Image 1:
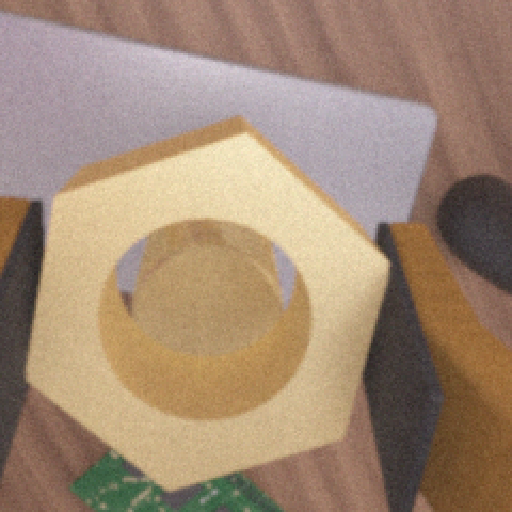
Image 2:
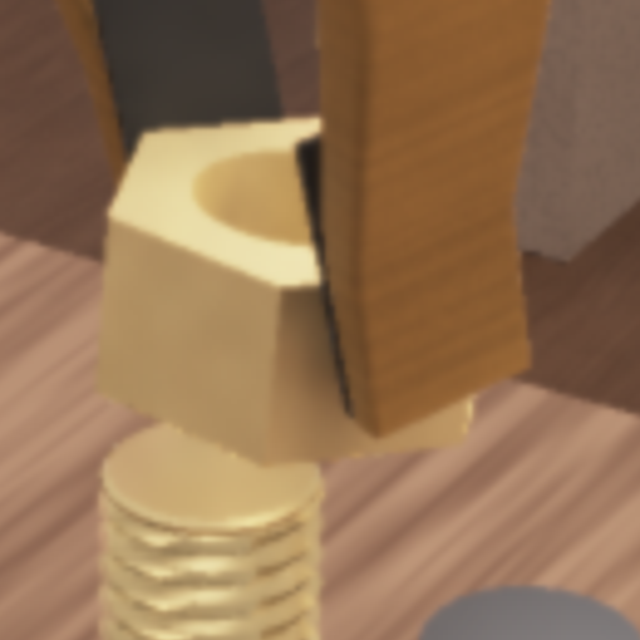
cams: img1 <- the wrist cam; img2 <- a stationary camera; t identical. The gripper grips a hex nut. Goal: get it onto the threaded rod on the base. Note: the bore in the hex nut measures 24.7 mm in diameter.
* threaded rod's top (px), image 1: (208, 317)
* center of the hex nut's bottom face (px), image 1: (206, 273)
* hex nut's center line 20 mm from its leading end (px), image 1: (205, 321)
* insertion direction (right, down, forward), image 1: [-0.01, -0.34, 0.94]
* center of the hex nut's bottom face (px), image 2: (292, 374)
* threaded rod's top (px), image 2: (211, 468)
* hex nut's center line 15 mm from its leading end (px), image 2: (305, 245)
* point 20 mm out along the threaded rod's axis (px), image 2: (213, 299)
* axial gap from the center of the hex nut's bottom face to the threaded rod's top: 8.2 mm
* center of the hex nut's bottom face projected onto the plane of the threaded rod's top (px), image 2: (291, 442)
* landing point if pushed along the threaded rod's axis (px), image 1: (206, 253)
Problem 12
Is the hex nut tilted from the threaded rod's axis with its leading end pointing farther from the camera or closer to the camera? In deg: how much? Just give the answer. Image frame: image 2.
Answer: closer, 2°
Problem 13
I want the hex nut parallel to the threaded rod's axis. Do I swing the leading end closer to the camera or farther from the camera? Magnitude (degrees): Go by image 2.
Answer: farther, 2°
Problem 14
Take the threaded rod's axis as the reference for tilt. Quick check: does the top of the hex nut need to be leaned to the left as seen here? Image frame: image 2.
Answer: Yes.
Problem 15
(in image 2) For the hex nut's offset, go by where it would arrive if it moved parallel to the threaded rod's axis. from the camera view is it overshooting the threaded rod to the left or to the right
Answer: to the right
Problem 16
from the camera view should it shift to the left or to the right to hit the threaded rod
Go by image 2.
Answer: to the left
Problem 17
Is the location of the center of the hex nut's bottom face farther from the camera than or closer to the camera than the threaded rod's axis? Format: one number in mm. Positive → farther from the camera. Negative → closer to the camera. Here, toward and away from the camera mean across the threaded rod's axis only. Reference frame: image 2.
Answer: 5.9
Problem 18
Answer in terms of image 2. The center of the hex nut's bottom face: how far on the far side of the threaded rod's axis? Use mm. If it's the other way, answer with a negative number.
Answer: 5.9
